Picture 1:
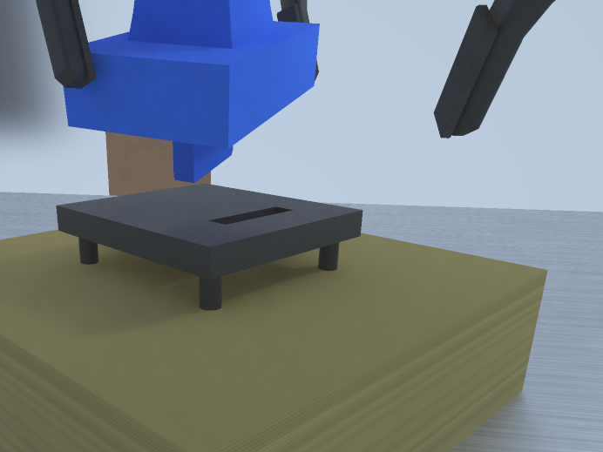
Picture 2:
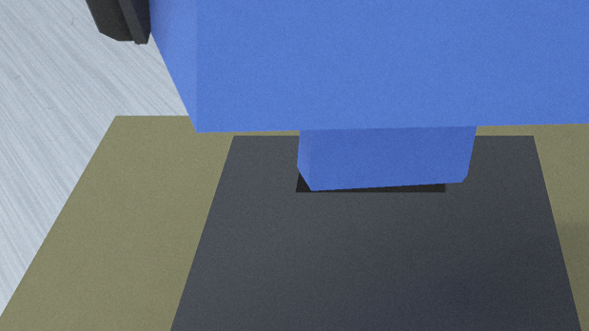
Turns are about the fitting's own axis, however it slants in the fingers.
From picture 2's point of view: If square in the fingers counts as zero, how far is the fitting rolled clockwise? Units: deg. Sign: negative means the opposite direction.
-23
